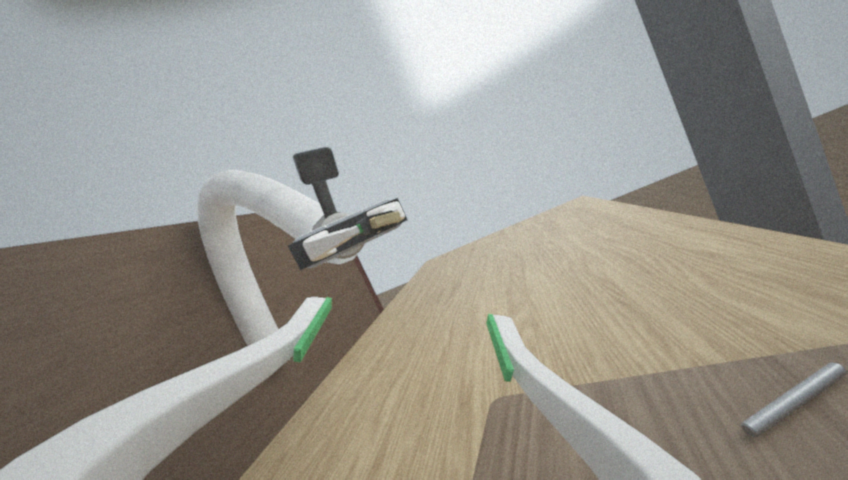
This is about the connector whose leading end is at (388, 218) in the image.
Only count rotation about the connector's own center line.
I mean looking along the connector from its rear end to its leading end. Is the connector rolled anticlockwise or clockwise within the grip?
Anticlockwise
